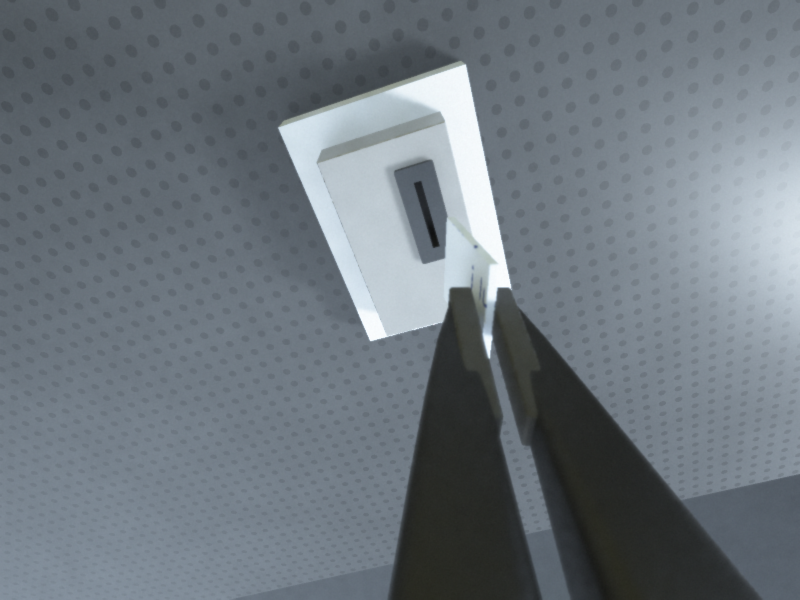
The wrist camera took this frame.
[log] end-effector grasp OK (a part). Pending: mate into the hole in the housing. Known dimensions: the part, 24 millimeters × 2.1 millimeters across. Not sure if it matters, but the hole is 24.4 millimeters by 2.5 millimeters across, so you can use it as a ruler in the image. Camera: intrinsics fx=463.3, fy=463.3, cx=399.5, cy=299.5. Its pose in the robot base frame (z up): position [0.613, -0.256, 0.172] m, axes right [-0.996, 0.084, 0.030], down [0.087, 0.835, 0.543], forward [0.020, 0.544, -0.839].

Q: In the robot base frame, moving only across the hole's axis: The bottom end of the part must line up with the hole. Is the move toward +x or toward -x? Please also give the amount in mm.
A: +x, 3.6 mm

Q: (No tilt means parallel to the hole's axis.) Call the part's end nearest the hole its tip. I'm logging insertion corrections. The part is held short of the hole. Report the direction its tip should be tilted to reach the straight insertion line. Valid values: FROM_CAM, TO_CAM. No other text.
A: TO_CAM

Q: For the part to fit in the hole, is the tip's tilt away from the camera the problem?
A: Yes

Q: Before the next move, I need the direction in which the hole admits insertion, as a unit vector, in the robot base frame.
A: [0.00, 0.00, -1.00]

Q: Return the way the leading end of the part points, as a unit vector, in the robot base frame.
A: [0.17, 0.06, -0.98]

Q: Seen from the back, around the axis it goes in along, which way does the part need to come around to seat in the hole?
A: Counterclockwise

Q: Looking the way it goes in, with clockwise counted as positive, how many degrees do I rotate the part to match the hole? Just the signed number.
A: -16.9

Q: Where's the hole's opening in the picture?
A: (427, 215)

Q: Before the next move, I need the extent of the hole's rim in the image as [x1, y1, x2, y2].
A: [413, 180, 439, 248]

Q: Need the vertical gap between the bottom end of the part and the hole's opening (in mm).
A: 30.1 mm

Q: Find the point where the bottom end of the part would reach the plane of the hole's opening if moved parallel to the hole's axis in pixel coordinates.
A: (438, 216)

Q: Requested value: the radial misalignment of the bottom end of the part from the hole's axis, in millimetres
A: 3.6 mm
